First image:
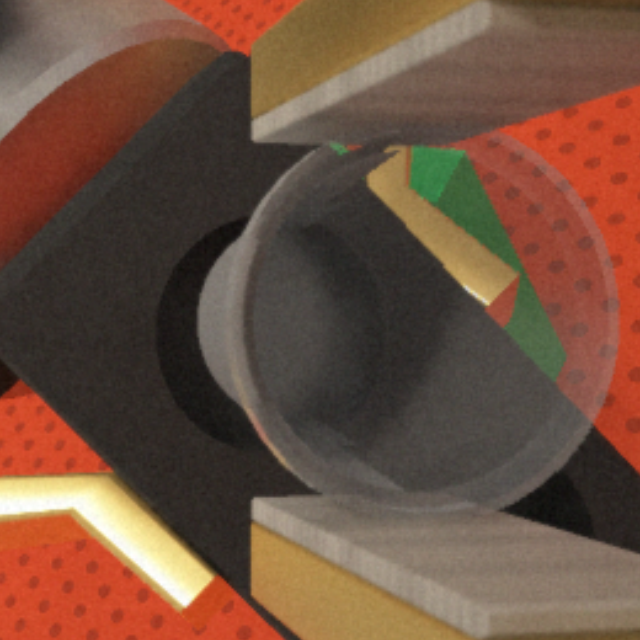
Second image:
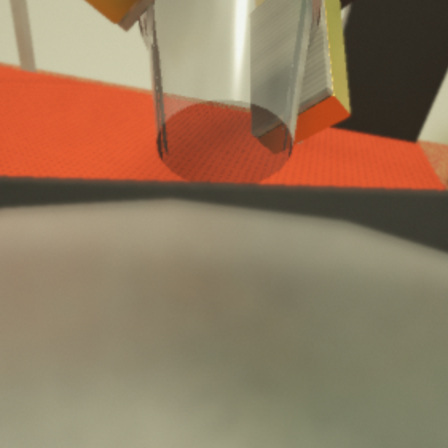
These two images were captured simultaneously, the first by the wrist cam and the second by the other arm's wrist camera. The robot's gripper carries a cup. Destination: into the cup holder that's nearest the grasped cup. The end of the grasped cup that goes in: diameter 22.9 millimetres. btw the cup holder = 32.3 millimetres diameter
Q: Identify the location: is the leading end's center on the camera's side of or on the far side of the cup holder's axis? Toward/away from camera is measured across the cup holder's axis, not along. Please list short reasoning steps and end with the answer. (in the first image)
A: The first image: leading end at [296, 321], cup holder at [272, 333]
The second image: leading end at [223, 151], cup holder at [202, 284]
Let g be the gap along the axis, d the offset away from the first image's camera, and s the offset downward in the first image
s ≈ -1.6 mm
In the first image it looks 2.6 mm out along the axis: 0.36 g + 0.93 d + 0.01 s = 2.6
In the second image it looks 22.7 mm out along the axis: 0.95 g - 0.24 d - 0.22 s = 22.7
Solving: g = 22.1 mm, d = -5.7 mm
Final answer: camera's side
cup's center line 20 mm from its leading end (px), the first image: [376, 320]
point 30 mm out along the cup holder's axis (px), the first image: [377, 337]
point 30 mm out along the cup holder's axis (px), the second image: [207, 134]
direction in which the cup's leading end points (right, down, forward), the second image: [-0.04, 0.95, -0.31]
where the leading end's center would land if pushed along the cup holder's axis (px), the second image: [221, 273]
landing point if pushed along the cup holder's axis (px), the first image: [230, 321]
